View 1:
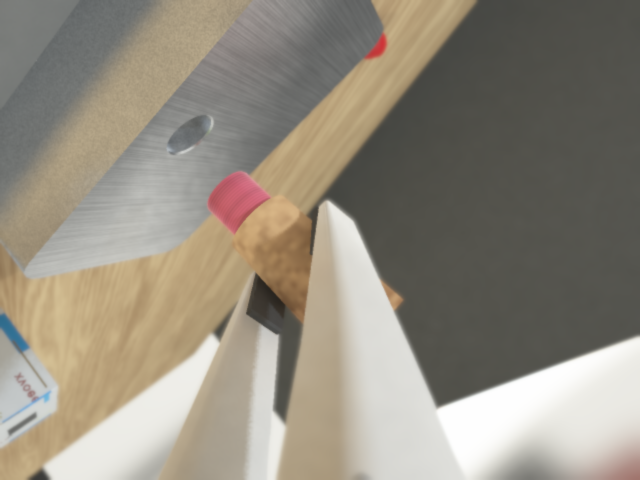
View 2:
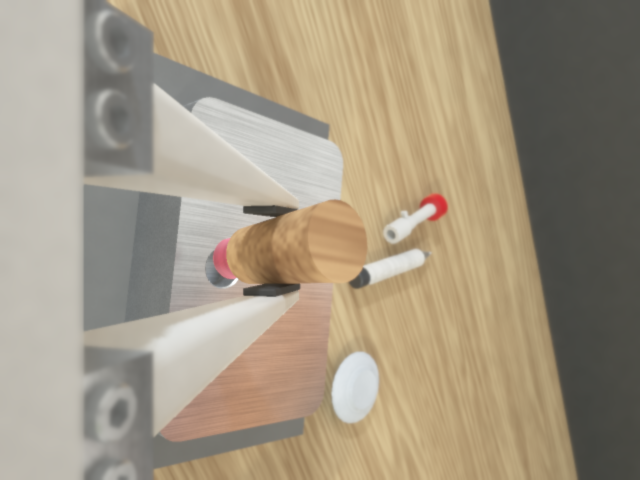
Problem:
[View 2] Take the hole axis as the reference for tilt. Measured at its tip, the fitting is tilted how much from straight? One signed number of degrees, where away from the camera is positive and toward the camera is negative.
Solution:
+2°

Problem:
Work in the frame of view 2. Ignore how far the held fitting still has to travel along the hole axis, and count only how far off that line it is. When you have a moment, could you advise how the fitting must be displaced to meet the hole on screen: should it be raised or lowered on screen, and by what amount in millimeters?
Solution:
Lowered, 3.1 mm

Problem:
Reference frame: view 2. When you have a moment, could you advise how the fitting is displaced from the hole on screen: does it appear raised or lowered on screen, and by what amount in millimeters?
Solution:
Raised, 3.1 mm

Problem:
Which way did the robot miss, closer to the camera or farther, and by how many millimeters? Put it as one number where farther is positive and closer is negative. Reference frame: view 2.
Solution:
-13.0 mm

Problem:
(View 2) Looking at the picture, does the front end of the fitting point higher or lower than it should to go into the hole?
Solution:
lower

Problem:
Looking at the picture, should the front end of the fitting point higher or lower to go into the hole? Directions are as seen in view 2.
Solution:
higher
